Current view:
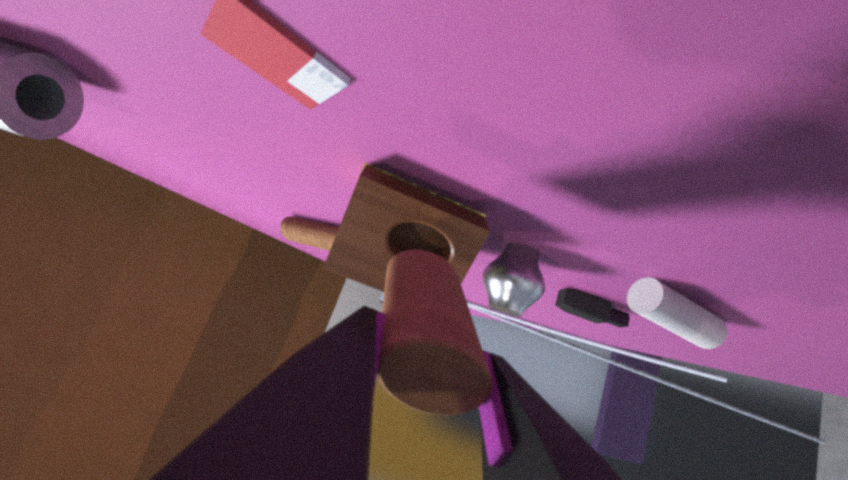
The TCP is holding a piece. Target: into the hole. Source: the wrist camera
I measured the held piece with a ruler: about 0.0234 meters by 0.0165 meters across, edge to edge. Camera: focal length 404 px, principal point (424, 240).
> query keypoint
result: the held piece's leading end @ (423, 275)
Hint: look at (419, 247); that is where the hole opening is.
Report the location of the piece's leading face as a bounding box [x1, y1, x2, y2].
[389, 251, 456, 299]

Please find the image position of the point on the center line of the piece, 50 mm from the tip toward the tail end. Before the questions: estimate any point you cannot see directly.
(435, 377)

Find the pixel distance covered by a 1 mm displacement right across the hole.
2.8

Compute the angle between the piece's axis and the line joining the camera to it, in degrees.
23°

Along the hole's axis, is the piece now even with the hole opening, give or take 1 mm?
No

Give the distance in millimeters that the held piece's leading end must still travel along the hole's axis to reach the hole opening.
21 mm

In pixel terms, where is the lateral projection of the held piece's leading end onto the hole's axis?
(419, 274)

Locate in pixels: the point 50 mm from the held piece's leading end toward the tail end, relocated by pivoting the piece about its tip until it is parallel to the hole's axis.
(424, 395)

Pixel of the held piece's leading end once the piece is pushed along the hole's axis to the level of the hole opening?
(423, 248)

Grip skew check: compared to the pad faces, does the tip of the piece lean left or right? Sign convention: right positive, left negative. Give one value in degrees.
0

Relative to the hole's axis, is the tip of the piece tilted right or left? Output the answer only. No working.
Left

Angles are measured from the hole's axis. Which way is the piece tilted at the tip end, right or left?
Left

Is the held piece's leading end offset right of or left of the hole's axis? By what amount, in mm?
Right, 1 mm

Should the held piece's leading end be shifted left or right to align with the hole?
Left

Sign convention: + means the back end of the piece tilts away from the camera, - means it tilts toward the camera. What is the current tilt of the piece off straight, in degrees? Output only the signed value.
-5

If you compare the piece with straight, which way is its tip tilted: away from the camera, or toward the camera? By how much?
Away from the camera, 5 degrees
